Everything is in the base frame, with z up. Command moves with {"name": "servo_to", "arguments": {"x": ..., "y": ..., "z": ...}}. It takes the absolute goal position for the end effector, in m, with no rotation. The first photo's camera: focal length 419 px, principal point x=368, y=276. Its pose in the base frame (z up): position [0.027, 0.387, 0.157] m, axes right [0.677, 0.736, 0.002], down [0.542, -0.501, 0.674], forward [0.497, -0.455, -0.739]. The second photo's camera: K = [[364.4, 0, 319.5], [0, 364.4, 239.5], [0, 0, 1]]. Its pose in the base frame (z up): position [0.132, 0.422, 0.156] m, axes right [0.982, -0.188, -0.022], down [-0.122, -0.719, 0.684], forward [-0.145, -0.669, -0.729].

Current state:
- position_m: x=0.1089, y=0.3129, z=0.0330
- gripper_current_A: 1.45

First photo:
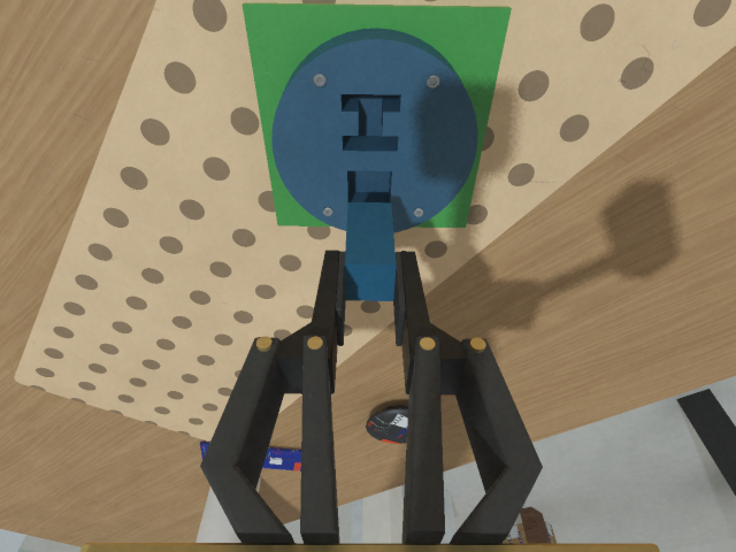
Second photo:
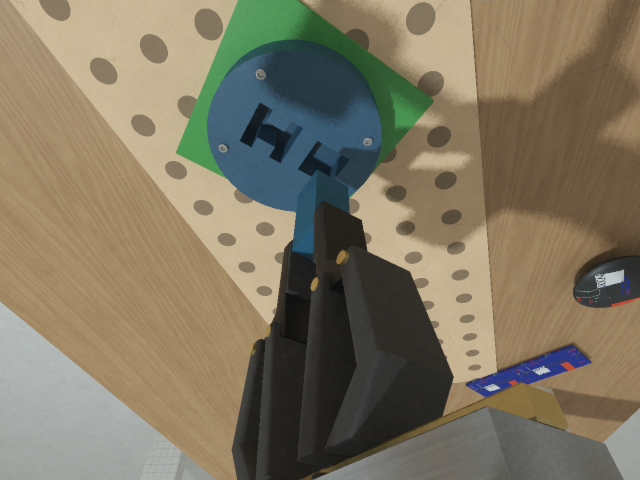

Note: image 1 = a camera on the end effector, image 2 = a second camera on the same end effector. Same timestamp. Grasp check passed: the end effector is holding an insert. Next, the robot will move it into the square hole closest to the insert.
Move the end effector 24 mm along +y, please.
{"name": "servo_to", "arguments": {"x": 0.1089, "y": 0.3369, "z": 0.0330}}
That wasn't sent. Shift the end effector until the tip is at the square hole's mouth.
{"name": "servo_to", "arguments": {"x": 0.1088, "y": 0.3131, "z": 0.0074}}
